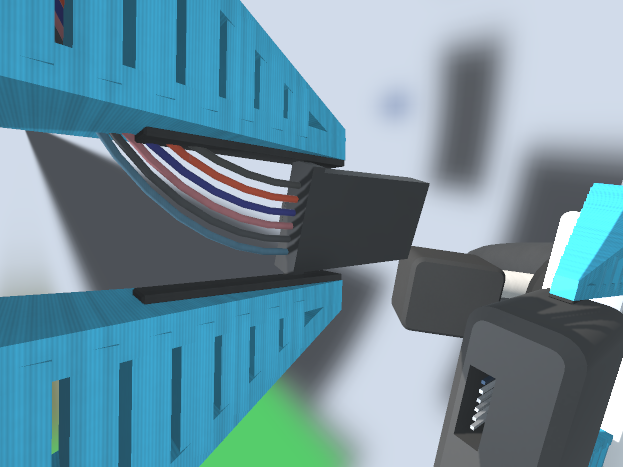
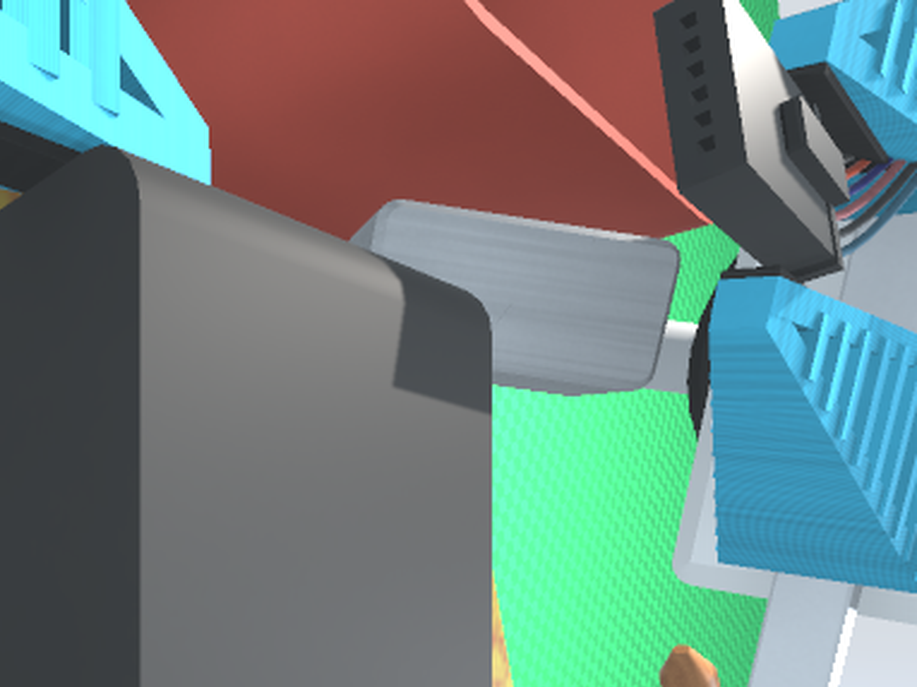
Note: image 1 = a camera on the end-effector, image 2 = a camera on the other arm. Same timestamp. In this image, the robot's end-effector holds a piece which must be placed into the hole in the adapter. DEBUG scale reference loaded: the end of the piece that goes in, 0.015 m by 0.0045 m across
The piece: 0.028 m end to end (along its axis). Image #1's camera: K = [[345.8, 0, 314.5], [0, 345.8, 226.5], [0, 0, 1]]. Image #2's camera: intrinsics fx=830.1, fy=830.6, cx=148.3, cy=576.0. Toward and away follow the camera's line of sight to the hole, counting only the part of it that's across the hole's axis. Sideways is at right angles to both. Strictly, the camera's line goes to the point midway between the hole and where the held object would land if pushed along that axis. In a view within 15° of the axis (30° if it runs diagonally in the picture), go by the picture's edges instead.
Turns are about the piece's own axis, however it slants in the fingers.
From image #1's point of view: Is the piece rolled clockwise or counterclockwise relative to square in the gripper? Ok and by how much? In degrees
18.2° clockwise
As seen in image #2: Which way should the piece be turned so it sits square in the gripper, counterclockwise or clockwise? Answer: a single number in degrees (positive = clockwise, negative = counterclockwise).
18.2
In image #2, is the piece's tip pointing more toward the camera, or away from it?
toward
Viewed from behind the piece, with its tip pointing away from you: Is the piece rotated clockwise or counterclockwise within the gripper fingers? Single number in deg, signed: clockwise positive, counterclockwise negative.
18.2
